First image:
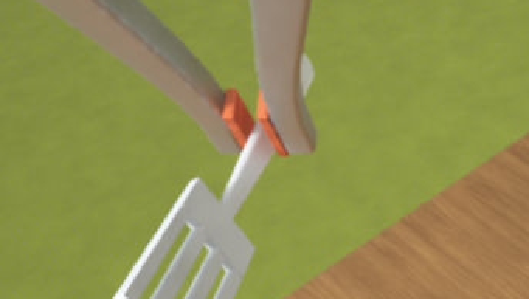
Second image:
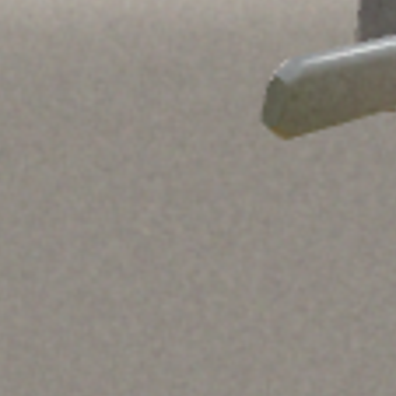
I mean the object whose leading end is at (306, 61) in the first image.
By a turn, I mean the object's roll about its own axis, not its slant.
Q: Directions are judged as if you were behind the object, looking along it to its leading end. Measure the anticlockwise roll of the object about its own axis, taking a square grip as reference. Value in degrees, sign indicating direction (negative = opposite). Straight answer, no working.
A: 28
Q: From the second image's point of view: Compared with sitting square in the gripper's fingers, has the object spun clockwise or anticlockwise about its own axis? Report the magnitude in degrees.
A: Clockwise, 28°
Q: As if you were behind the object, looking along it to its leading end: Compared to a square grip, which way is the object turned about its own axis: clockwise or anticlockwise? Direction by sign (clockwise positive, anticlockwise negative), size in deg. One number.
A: -28
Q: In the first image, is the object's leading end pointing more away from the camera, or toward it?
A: Away
